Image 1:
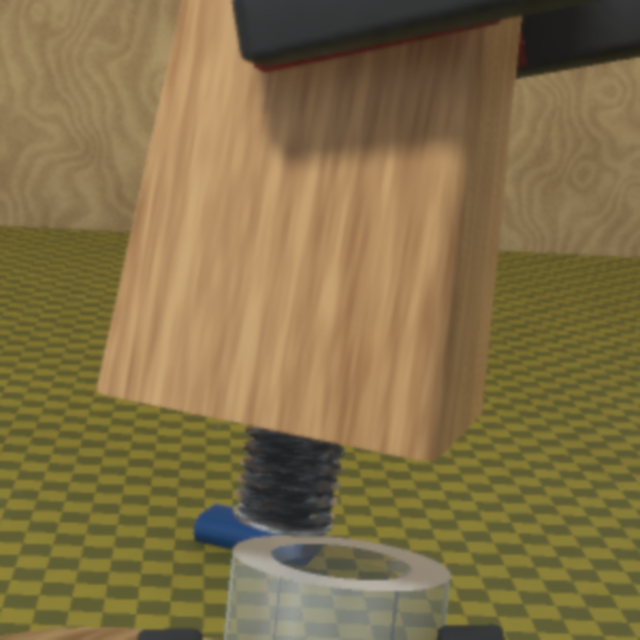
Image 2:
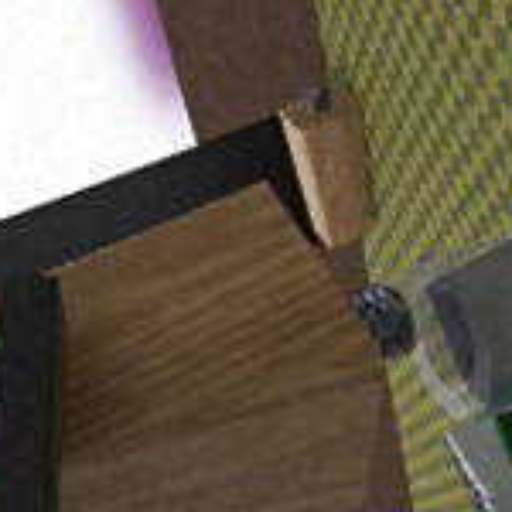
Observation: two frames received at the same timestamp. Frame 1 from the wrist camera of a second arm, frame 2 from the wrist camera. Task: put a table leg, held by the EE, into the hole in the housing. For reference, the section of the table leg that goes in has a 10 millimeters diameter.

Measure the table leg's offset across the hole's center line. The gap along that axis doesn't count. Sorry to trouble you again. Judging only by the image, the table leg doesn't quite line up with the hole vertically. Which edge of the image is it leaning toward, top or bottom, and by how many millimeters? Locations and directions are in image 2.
Top, 4 mm
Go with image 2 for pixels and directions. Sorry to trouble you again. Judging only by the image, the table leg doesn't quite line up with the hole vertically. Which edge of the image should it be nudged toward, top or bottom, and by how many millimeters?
Bottom, 4 mm
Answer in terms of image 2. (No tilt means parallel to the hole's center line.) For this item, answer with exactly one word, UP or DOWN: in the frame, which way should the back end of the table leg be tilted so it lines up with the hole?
UP
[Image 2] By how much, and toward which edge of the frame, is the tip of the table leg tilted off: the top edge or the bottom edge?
4.4° toward the top edge
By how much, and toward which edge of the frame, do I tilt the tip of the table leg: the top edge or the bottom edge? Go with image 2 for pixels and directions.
4.4° toward the bottom edge
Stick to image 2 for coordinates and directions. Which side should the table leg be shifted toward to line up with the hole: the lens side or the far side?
the lens side
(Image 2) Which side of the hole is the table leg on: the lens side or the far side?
the far side
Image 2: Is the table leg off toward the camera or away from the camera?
away from the camera
